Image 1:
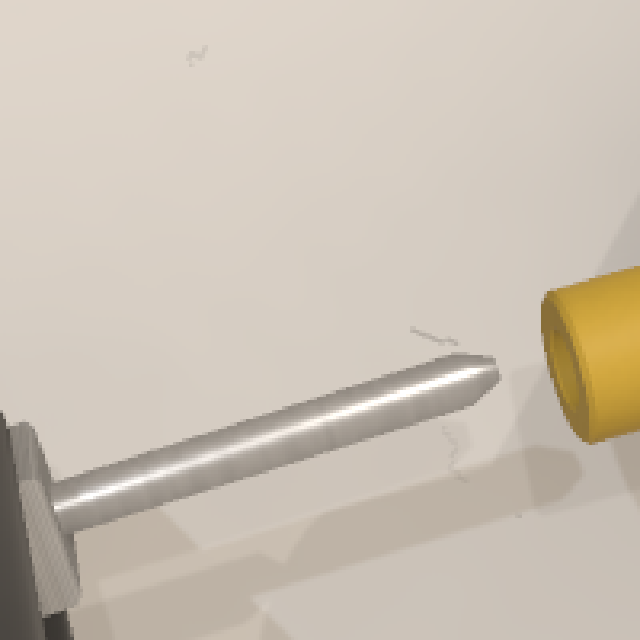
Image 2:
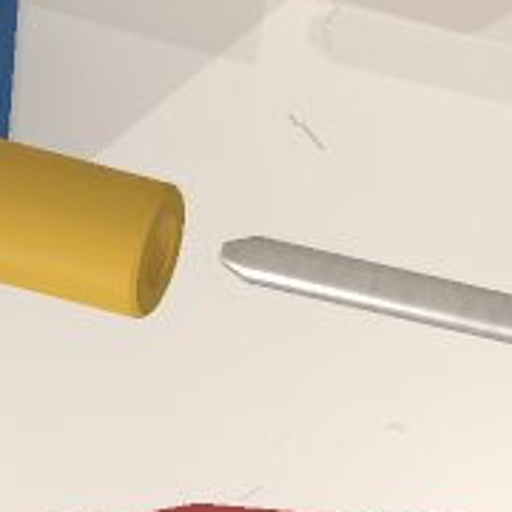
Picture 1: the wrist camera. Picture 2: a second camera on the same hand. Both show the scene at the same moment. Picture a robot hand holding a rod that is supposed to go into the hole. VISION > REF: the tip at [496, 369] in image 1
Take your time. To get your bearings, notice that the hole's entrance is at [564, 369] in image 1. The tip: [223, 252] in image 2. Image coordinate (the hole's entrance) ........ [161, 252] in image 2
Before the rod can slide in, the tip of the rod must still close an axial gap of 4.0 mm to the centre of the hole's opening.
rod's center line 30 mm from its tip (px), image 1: [100, 496]
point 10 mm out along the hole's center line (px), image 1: [425, 409]
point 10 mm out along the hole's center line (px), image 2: [284, 285]
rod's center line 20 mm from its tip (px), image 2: [462, 307]
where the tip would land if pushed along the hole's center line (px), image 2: [174, 239]
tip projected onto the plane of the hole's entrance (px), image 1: [551, 353]
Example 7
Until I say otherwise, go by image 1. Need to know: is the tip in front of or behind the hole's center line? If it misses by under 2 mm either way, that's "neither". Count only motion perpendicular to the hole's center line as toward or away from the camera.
behind
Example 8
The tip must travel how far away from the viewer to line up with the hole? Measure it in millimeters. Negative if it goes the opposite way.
-3
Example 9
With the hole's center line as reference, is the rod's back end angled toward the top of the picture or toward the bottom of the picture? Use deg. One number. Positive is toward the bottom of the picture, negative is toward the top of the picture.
2
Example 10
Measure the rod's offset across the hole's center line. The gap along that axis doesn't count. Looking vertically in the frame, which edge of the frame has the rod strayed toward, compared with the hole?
The top edge
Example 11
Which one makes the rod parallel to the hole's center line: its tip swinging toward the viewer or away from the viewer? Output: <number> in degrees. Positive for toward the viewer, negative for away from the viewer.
-1
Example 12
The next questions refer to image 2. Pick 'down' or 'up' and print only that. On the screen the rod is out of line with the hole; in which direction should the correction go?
down
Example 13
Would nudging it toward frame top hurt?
Yes
